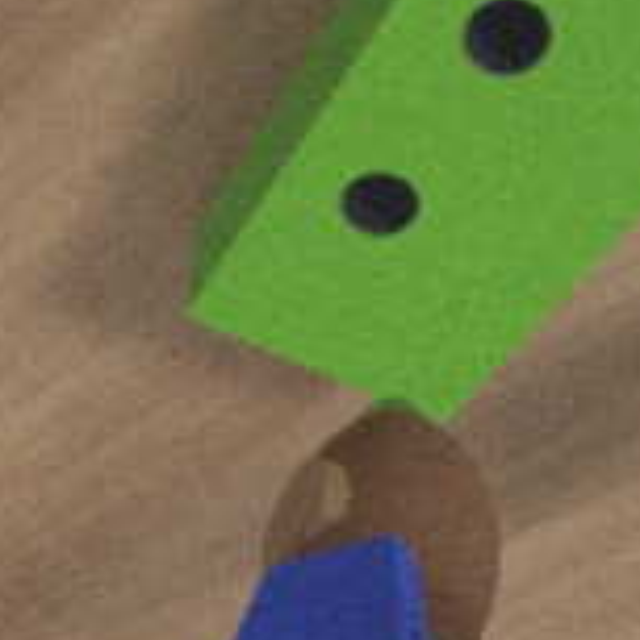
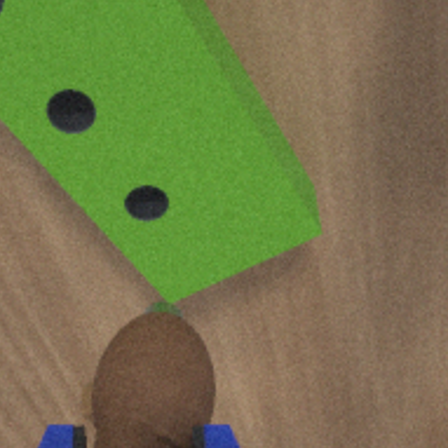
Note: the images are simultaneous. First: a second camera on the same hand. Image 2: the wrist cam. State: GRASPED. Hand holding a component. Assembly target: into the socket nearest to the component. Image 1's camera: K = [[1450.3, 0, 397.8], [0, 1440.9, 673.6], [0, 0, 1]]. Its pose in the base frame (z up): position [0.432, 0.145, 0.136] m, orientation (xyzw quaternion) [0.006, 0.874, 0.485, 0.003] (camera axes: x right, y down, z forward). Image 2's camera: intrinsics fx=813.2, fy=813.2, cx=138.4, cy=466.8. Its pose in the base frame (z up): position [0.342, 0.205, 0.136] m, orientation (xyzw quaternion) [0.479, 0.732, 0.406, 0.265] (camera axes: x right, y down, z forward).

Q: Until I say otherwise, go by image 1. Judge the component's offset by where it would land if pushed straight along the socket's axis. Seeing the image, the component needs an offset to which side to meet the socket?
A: The left
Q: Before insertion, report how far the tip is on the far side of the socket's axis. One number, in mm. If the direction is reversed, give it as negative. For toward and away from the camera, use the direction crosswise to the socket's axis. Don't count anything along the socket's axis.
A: 2
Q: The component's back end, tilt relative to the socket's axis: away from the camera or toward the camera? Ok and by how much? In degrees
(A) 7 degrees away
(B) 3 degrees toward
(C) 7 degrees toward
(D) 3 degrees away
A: C
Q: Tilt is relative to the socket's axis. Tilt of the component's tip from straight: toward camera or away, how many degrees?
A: Away, 7°
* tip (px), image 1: [393, 422]
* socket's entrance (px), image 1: [379, 204]
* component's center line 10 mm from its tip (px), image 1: [392, 496]
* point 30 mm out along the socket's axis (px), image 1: [377, 420]
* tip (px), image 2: [163, 315]
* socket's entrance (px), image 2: [146, 203]
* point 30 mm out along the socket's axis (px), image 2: [147, 325]
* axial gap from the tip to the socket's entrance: 28 mm
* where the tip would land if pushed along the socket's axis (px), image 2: [161, 202]
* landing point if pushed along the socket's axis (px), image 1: [393, 222]
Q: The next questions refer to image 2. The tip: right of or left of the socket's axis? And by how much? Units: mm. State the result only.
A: right, 3 mm
